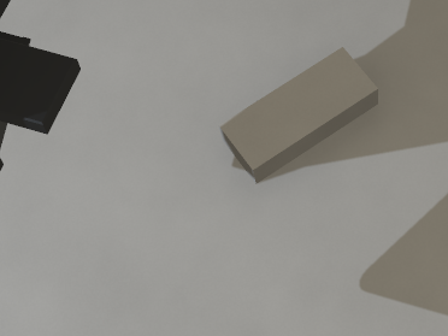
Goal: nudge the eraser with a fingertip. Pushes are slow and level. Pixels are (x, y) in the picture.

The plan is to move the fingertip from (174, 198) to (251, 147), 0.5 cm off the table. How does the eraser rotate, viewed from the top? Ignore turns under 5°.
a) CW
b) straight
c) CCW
b
